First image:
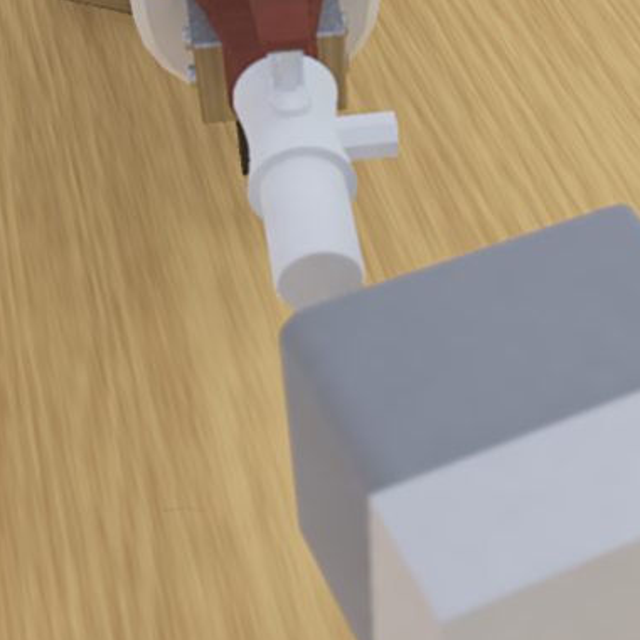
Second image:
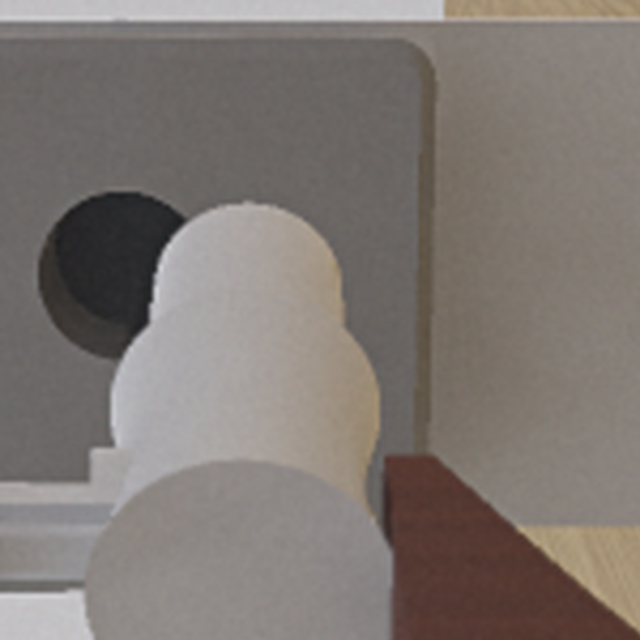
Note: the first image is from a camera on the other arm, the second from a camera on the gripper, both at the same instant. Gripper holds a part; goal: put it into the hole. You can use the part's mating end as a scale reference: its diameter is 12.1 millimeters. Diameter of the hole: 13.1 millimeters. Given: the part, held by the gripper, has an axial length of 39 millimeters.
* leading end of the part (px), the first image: (320, 283)
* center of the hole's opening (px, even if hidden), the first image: (425, 364)
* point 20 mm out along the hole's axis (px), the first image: (354, 255)
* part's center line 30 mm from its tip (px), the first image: (292, 136)
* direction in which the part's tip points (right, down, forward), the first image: [0.19, 0.77, -0.61]
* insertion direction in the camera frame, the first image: [0.44, 0.70, -0.56]
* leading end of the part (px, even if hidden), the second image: (248, 288)
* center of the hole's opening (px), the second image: (122, 276)
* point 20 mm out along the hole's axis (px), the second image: (109, 313)
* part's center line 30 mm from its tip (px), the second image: (243, 511)
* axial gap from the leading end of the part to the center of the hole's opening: 26.2 mm
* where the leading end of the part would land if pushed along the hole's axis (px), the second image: (244, 243)
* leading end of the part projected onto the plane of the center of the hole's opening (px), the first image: (405, 422)
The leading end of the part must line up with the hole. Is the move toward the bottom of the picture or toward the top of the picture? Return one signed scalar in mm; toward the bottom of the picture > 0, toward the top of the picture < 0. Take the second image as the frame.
2.5
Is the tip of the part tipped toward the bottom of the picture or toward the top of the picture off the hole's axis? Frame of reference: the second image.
up
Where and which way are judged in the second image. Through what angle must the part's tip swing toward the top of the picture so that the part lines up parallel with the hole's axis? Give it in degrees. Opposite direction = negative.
-15.5
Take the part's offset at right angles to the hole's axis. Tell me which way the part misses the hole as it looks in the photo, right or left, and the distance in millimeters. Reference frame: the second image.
Right, 9.3 millimeters
